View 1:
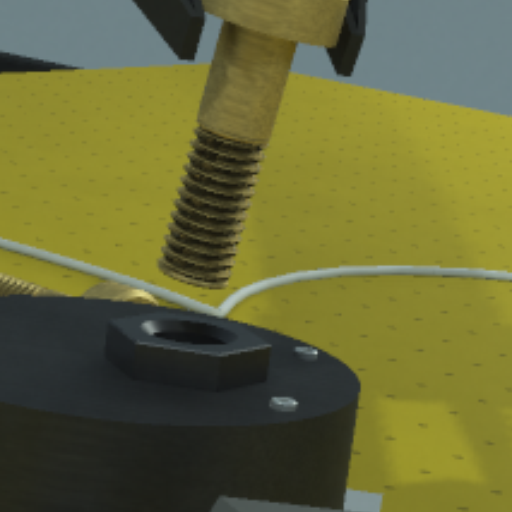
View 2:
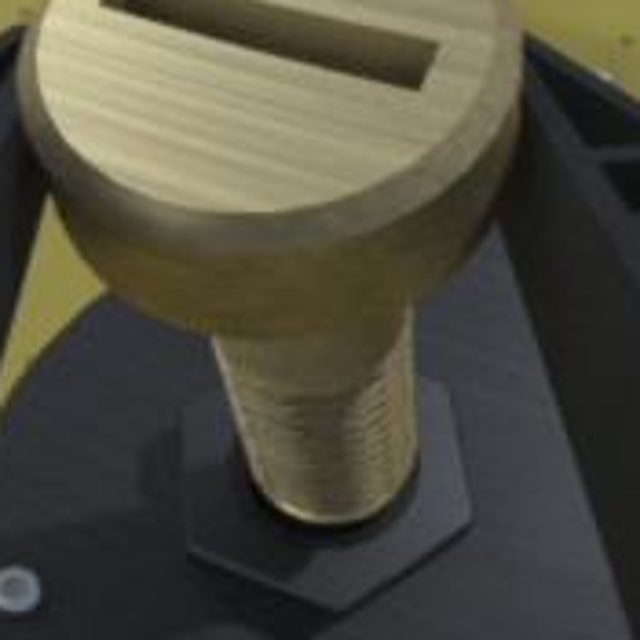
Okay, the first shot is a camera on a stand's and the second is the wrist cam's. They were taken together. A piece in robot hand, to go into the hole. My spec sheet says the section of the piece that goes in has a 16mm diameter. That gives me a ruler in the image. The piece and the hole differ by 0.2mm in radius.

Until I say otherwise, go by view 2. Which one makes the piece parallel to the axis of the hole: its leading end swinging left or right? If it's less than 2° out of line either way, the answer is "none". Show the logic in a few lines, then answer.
Leading end at (333, 456)
50 mm back along its center line: (287, 177)
If it were straight, that would be at (392, 222)
The difference has a component of 113.7 px left
At about 15.07 px/mm, that's 113.7 / 15.07 = 7.5 mm
Its upper end leans asin(7.5 / 50) = 9° that way, so its leading end points right
Answer: Left

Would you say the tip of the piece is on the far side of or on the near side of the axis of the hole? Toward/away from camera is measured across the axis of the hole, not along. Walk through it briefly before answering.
View 2: leading end at (333, 456), hole at (324, 465)
View 1: leading end at (192, 276), hole at (189, 332)
Let g be the gap along the axis, d the offset away from view 2's camera, and s the offset to the right in view 2
s ≈ 0.6 mm
In view 2 it looks 1.2 mm out along the axis: 0.32 g + 0.95 d - 0.01 s = 1.2
In view 1 it looks 11.5 mm out along the axis: 0.97 g - 0.23 d - 0.01 s = 11.5
Solving: g = 11.3 mm, d = -2.5 mm
Answer: Near side

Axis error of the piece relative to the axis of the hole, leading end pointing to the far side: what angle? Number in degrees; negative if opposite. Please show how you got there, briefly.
Leading end at (333, 456)
50 mm back along its center line: (287, 177)
If it were straight, that would be at (392, 222)
The difference has a component of 28.0 px to the far side
At about 12.49 px/mm, that's 28.0 / 12.49 = 2.2 mm
Its upper end leans asin(2.2 / 50) = 3° that way, so its leading end points to the near side
Answer: -3

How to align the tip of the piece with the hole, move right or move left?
Left
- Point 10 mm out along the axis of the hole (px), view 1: (194, 285)
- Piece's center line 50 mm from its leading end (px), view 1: (257, 42)
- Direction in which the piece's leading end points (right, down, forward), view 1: [-0.29, 0.90, 0.33]
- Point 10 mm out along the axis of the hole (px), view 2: (331, 436)
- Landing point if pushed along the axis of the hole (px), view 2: (324, 486)
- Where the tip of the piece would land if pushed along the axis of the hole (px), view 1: (186, 328)
